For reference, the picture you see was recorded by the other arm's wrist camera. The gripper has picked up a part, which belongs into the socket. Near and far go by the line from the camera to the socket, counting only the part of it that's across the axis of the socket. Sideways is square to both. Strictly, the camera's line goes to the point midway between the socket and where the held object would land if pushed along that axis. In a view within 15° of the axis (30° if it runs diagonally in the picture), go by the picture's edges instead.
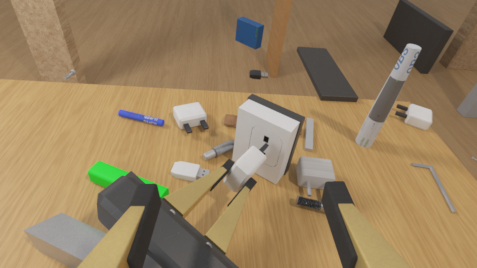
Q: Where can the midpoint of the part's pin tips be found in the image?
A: (261, 151)

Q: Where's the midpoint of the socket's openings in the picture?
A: (264, 147)

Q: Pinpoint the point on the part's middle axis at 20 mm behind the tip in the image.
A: (251, 162)

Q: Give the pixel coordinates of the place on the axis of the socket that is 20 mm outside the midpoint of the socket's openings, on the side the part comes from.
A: (254, 158)

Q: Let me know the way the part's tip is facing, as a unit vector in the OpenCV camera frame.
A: [0.54, -0.46, 0.70]

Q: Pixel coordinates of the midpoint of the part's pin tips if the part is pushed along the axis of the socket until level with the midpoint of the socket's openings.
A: (265, 147)

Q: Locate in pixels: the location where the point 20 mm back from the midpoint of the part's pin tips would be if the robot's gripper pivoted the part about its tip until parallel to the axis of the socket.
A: (251, 163)

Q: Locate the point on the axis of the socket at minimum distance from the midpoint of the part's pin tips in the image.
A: (260, 151)

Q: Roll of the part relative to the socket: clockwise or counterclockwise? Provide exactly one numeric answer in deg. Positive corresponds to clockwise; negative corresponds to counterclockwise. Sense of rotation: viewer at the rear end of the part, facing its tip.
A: 18

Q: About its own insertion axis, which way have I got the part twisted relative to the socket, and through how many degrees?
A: Clockwise, through 18 degrees.

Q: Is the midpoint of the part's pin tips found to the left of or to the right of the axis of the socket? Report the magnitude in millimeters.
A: 0.9 mm right
